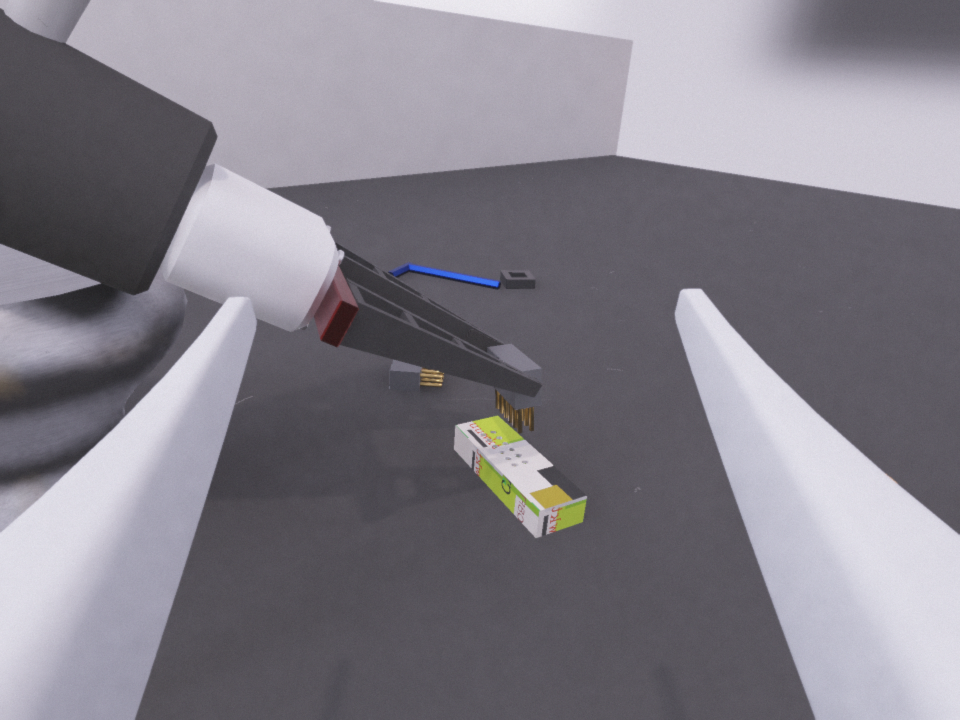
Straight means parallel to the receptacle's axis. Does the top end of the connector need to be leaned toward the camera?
Yes
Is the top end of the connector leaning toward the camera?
No
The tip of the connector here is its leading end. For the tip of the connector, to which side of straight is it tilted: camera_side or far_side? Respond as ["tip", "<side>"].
["tip", "camera_side"]
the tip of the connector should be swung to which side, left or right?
left
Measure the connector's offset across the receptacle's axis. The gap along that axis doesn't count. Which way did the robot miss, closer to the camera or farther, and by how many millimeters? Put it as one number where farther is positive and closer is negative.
+2.8 mm
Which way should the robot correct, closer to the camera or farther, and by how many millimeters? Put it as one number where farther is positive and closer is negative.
-2.8 mm
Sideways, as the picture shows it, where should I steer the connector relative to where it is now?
Further left
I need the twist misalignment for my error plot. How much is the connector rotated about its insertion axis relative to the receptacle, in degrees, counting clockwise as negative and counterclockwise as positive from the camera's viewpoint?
-10.9°
